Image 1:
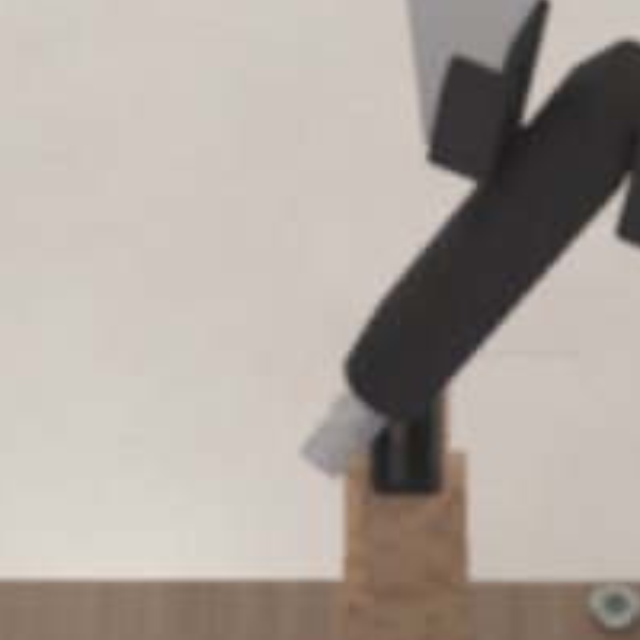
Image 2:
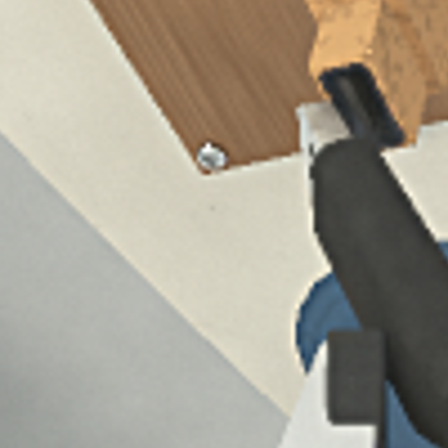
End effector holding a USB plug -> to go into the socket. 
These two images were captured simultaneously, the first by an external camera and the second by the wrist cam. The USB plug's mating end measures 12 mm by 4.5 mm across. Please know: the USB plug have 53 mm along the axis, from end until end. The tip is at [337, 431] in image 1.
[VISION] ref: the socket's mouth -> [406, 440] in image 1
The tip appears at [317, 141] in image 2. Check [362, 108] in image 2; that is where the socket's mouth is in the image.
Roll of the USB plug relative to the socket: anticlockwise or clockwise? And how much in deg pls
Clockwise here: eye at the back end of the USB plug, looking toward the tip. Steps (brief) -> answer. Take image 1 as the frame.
Across its tip, its midline runs from [318, 417] to [356, 445]
Matched to the socket, that would run from [317, 423] to [358, 438]
So it's rolled about 22° clockwise
So: 22° clockwise

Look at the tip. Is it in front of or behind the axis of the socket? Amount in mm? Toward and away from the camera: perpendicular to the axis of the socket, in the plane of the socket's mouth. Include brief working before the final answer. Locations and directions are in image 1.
Image 1: tip at [337, 431], socket at [406, 440]
Image 2: tip at [317, 141], socket at [362, 108]
Let g be the gap along the axis, d the offset away from image 1's camera, and s the offset to the right in image 1
s ≈ -6.7 mm
In image 1 it looks 0.8 mm out along the axis: 0.66 g + 0.75 d + 0.01 s = 0.8
In image 2 it looks 5.5 mm out along the axis: 0.66 g - 0.62 d - 0.42 s = 5.5
Solving: g = 2.8 mm, d = -1.3 mm
So: 1.3 mm in front

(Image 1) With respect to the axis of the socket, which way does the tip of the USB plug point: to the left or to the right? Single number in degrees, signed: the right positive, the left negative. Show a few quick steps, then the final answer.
Tip at [337, 431]
50 mm back along its center line: [615, 105]
If it were straight, that would be at [330, 31]
The difference has a component of 286.2 px to the right
At about 11.93 px/mm, that's 286.2 / 11.93 = 24.0 mm
Its back end leans asin(24.0 / 50) = 29° that way, so its tip points to the left
So: -29

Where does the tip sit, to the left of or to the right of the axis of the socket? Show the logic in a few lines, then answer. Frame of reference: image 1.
Tip at [337, 431], socket at [406, 440]
Gap along the axis ≈ 2.8 mm
Pushed straight in, it lands at [338, 450]
Its miss has a component of 68.5 px to the left
Scale that way ≈ 10.29 px/mm
Offset = 68.5 / 10.29 = 6.7 mm
So: Left

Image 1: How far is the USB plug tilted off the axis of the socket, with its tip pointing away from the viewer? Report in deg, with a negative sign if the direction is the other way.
+3

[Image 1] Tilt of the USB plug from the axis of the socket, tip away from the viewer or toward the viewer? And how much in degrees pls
3° away

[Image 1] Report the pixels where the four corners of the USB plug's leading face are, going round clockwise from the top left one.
[340, 380], [378, 407], [334, 483], [296, 455]

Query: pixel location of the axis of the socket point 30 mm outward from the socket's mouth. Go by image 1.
[408, 218]

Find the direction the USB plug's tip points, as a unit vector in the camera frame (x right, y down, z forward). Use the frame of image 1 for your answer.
[-0.52, 0.51, 0.68]

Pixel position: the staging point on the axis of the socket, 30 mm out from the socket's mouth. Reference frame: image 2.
[322, 282]

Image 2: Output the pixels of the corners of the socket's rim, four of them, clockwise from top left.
[324, 76], [361, 67], [399, 140], [363, 148]

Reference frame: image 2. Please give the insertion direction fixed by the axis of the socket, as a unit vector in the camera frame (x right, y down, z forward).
[0.13, -0.66, 0.74]

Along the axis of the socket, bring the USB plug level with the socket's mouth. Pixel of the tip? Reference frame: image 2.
[321, 127]

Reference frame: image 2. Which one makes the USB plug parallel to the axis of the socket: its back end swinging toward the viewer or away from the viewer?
Away

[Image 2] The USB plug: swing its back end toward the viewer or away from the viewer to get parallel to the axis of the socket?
Away
